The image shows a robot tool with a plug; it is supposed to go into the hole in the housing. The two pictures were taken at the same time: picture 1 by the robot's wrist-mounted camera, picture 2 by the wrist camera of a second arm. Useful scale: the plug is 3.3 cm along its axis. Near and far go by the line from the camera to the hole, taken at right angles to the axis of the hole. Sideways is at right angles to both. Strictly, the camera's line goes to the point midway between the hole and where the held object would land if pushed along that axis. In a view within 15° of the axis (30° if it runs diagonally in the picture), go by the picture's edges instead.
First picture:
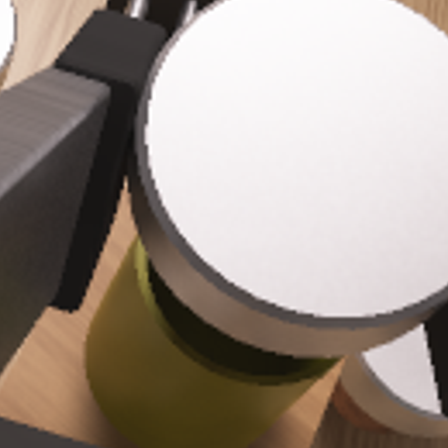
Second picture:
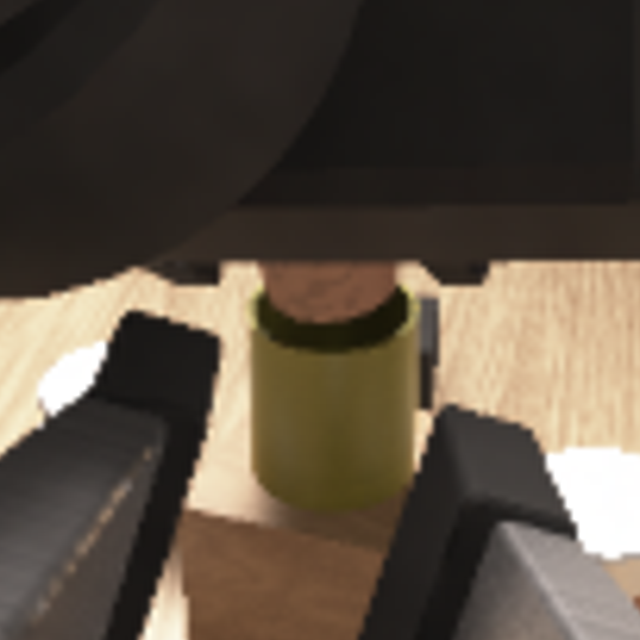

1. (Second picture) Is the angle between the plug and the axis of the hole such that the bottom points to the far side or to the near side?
far side
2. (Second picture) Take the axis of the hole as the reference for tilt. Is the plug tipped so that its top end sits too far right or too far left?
left
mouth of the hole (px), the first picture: (256, 270)
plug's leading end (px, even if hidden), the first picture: (271, 250)
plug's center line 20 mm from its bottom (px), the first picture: (304, 190)
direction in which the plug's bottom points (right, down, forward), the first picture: [-0.24, 0.49, 0.84]
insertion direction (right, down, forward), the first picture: [-0.36, 0.56, 0.75]
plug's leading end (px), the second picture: (332, 280)
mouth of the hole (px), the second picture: (332, 307)
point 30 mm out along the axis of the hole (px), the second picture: (331, 161)
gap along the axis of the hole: 6 mm
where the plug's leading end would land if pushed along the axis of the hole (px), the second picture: (332, 307)
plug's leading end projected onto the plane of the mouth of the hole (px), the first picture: (257, 268)
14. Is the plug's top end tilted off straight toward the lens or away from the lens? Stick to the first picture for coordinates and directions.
Toward the lens, 9 degrees.
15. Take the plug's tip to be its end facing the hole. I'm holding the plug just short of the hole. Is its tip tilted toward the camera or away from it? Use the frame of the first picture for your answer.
Away from the camera.
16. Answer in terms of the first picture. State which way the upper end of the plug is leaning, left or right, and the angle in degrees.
Left, 3 degrees
